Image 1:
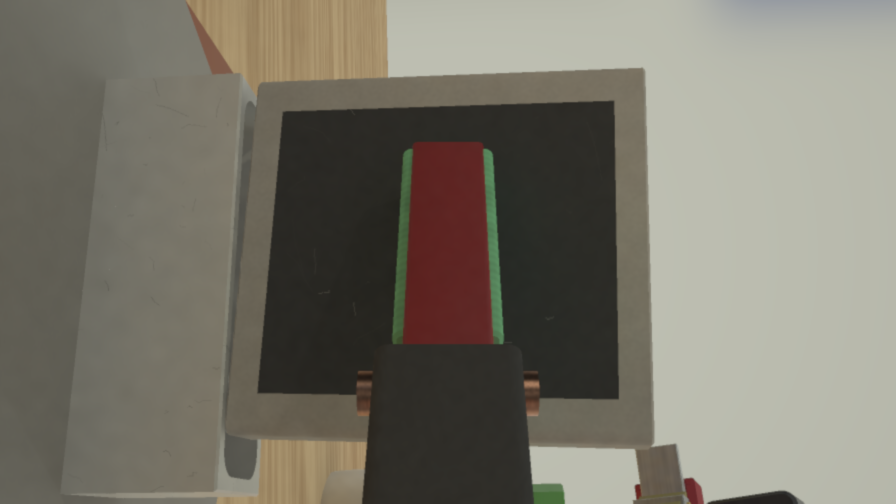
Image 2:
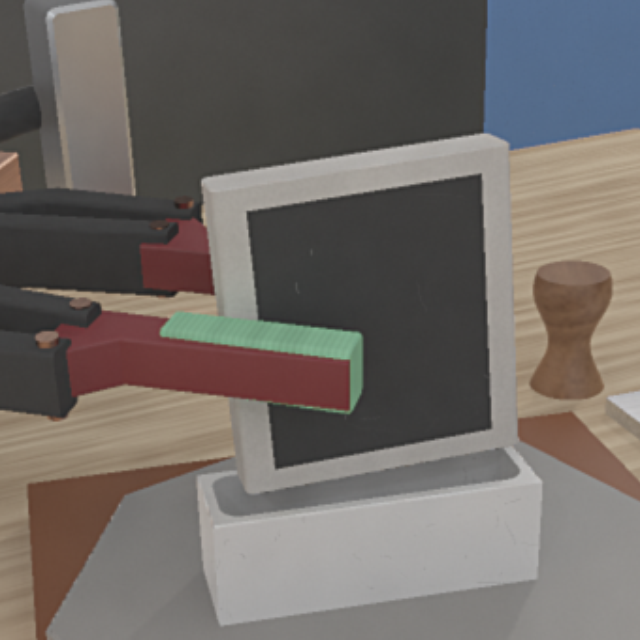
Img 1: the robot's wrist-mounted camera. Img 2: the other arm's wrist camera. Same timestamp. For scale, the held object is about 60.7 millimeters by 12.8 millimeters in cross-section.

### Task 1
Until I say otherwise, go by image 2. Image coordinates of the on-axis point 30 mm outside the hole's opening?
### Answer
(364, 350)
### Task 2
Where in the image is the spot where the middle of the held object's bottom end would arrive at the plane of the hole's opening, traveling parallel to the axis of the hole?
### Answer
(377, 465)
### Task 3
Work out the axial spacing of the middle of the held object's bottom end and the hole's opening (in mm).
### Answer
2
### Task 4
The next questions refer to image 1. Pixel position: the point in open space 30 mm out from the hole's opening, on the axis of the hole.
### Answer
(421, 280)
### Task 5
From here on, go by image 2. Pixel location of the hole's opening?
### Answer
(365, 477)
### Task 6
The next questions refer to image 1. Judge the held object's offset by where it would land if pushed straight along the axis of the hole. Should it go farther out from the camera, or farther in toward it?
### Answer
Farther out from the camera, 3 mm.
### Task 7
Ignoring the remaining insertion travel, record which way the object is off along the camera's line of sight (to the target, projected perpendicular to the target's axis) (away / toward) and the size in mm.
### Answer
Toward, 3 mm
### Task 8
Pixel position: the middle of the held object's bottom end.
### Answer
(255, 256)
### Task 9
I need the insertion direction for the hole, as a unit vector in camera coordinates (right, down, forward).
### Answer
[-1.00, 0.03, 0.08]
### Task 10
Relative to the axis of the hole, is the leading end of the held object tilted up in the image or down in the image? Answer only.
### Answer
up
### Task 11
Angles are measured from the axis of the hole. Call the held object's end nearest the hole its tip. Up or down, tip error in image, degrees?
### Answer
Up 2°
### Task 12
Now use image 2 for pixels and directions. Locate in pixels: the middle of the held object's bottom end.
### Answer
(377, 458)
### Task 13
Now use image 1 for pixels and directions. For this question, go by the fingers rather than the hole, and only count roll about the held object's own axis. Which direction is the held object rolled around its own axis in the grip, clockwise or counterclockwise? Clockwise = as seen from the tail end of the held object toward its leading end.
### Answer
counterclockwise
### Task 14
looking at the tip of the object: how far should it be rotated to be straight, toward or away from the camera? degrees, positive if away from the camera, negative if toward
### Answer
-4°
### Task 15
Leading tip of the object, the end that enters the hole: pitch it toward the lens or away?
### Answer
Toward the lens
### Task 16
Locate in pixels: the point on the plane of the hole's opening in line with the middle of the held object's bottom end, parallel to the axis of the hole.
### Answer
(244, 257)
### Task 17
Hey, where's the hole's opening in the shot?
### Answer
(250, 285)
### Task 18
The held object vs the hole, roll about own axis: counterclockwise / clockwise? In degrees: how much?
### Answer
1° counterclockwise
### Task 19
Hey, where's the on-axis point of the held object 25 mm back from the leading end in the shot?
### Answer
(398, 255)
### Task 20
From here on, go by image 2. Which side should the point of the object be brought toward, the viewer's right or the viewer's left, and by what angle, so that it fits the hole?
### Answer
The viewer's left, 4°
